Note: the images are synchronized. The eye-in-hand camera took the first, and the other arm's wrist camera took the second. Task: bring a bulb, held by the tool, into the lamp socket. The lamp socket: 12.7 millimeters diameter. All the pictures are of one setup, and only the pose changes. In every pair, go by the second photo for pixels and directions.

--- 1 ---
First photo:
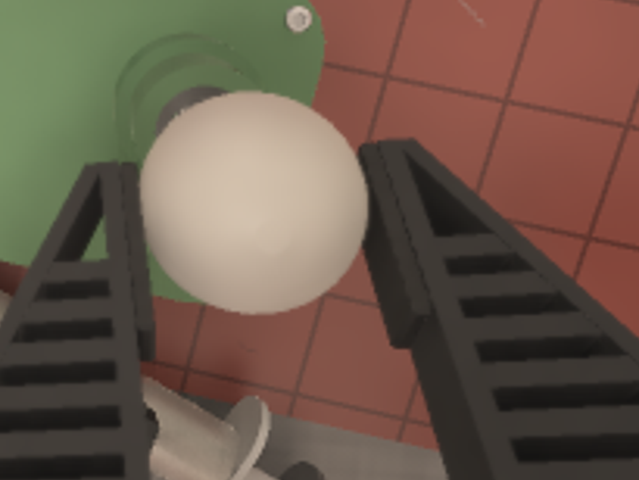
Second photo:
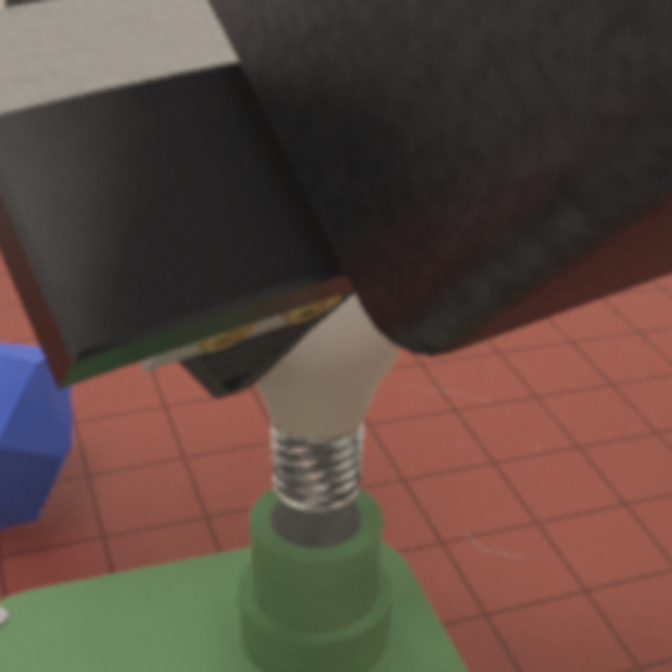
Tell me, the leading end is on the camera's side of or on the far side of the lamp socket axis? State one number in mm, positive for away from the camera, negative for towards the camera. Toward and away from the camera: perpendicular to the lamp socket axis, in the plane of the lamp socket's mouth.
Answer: 0.0

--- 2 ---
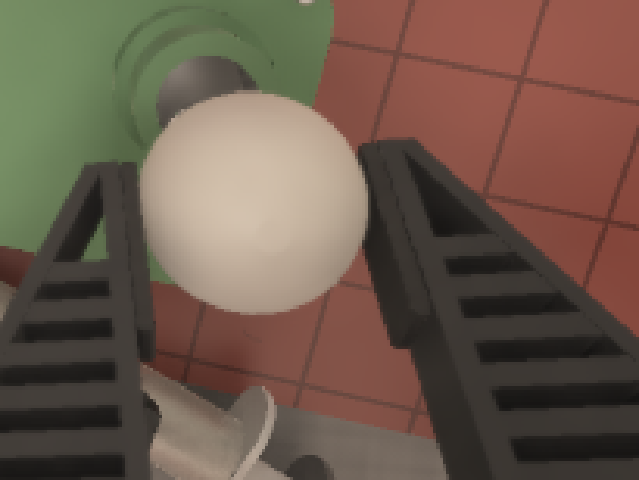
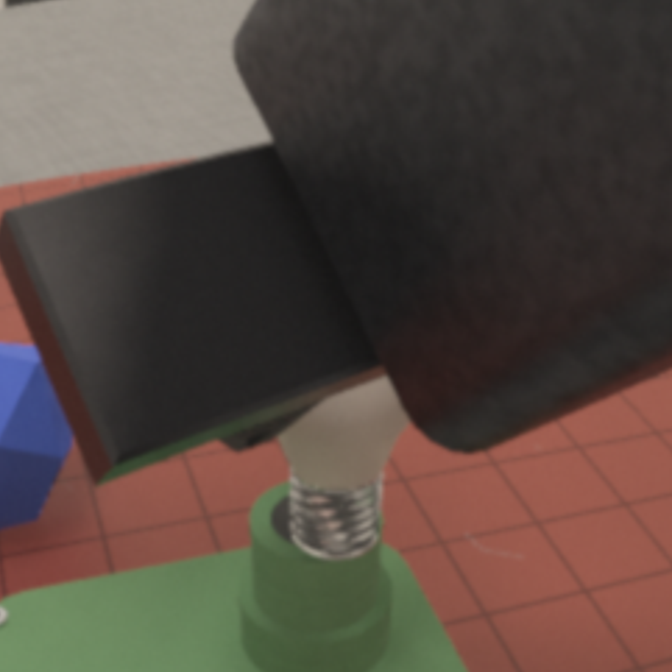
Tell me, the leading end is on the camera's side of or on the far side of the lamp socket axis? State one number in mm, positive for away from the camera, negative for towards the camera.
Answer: -3.7

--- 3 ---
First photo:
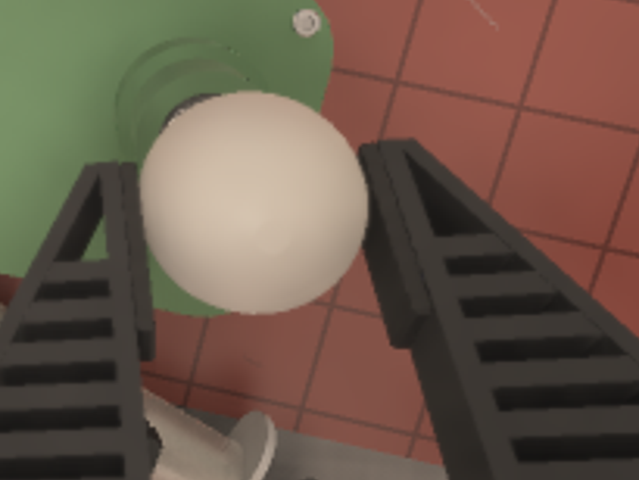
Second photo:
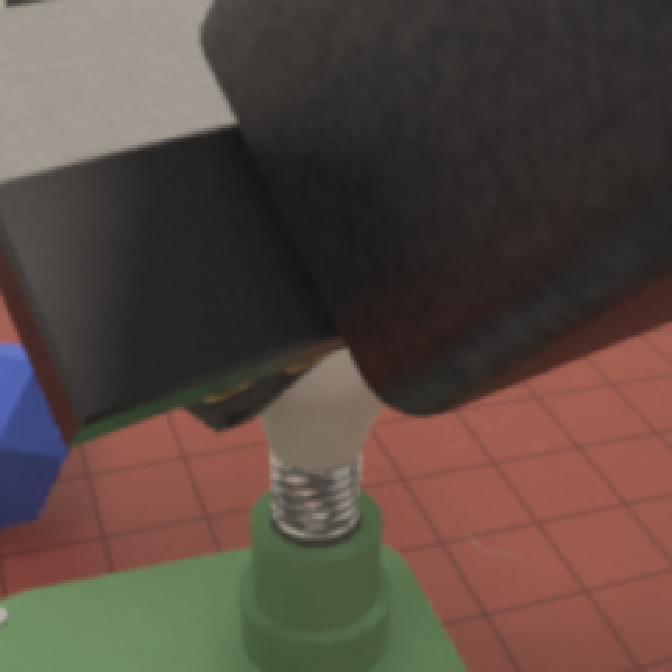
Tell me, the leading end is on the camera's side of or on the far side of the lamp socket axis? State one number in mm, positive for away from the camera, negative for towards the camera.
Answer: 0.2
